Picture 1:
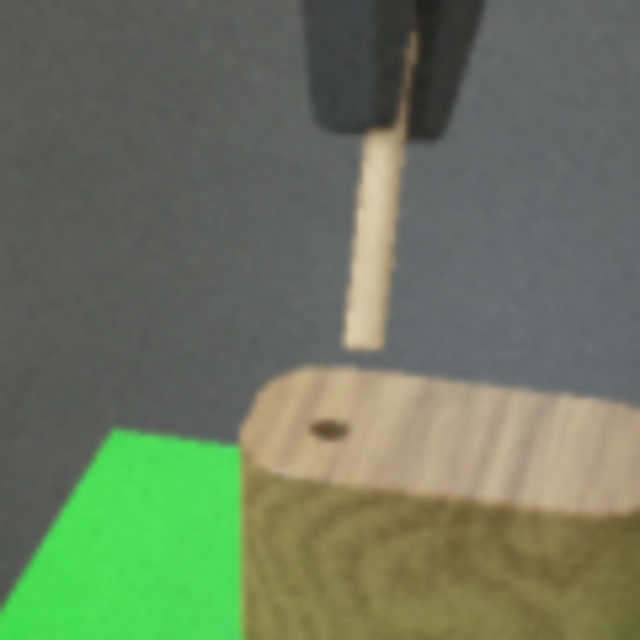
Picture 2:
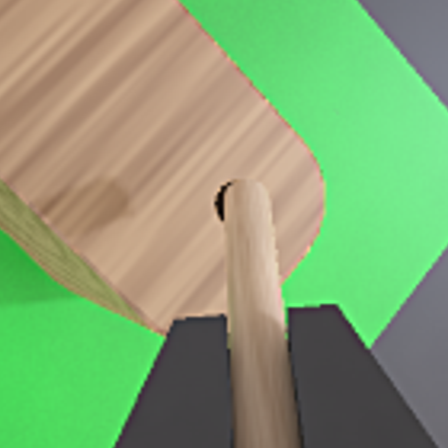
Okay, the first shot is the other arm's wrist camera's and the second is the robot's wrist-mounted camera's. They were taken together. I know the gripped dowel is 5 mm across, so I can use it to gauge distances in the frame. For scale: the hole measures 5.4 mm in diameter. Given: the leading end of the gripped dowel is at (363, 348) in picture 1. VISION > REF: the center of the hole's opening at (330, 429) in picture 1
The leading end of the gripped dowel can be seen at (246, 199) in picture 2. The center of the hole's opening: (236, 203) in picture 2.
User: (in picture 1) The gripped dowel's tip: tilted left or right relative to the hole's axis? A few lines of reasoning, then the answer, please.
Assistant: Tip at (363, 348)
20 mm back along its center line: (379, 197)
If it were straight, that would be at (366, 209)
The difference has a component of 13.3 px right
At about 7.7 px/mm, that's 13.3 / 7.7 = 1.7 mm
Its rear end leans asin(1.7 / 20) = 5° that way, so its tip points left
Answer: left

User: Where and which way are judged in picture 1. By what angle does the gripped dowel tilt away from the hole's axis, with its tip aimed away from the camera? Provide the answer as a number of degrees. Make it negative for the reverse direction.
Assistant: -31

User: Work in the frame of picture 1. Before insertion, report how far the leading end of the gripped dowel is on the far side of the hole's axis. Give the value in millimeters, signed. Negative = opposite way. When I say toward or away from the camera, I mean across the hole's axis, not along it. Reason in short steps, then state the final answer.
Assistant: Picture 1: tip at (363, 348), hole at (330, 429)
Picture 2: tip at (246, 199), hole at (236, 203)
Let g be the gap along the axis, d the offset away from picture 1's camera, and s the offset to the right in picture 1
s ≈ 4.1 mm
In picture 1 it looks 10.6 mm out along the axis: 0.86 g + 0.52 d = 10.6
In picture 2 it looks -0.6 mm across the axis (down is positive): 0.92 d - 0.4 s = -0.6
Solving: g = 11.6 mm, d = 1.1 mm
Answer: 1.1

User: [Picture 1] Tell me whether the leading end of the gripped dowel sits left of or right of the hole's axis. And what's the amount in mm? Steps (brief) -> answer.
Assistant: Tip at (363, 348), hole at (330, 429)
Gap along the axis ≈ 11.7 mm
Pushed straight in, it lands at (361, 425)
Its miss has a component of 30.9 px right
Scale that way ≈ 7.45 px/mm
Offset = 30.9 / 7.45 = 4.1 mm
Answer: right, 4.1 mm
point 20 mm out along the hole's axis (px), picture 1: (332, 295)
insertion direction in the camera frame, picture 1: [0.01, 0.89, 0.45]
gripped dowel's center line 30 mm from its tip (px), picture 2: (260, 363)
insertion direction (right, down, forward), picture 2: [-0.45, 0.06, 0.89]
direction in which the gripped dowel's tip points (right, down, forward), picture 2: [-0.07, -0.32, 0.95]
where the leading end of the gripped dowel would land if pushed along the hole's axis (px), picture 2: (204, 193)
